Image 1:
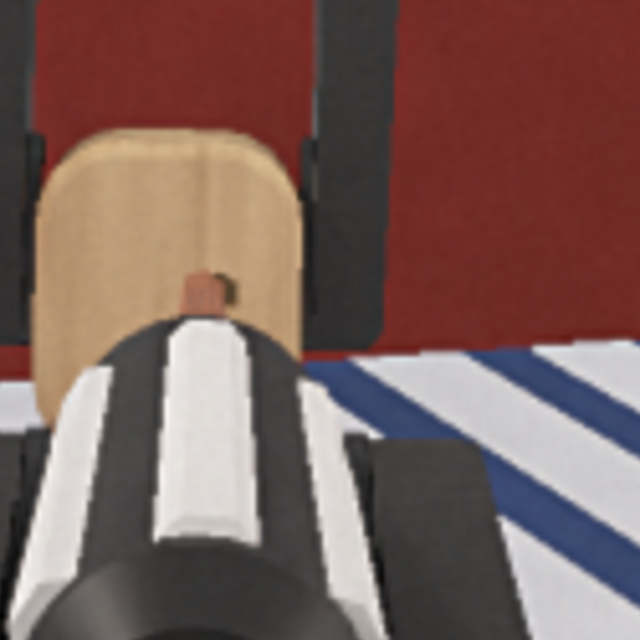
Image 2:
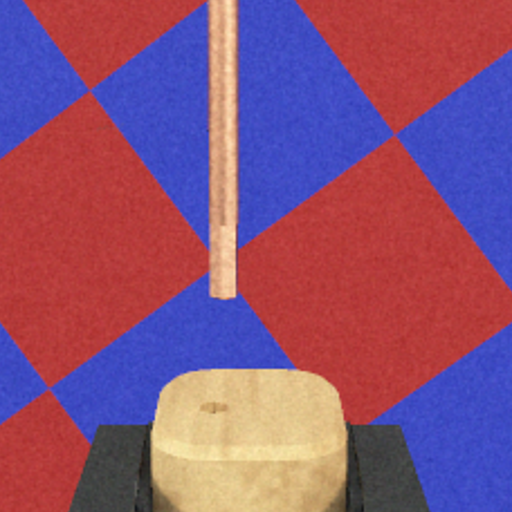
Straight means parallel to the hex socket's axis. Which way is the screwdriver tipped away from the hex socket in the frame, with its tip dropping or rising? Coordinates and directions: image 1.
rising
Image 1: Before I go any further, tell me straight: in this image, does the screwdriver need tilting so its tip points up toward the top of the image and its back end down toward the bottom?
No
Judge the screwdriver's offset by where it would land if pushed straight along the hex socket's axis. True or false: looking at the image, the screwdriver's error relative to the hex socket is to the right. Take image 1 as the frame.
False
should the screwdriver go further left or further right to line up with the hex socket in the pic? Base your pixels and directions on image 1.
further right
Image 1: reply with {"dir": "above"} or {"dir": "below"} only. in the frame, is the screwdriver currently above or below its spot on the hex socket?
{"dir": "above"}
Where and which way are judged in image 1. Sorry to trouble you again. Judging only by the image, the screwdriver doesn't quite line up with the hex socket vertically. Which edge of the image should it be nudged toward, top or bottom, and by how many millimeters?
Bottom, 2.7 mm
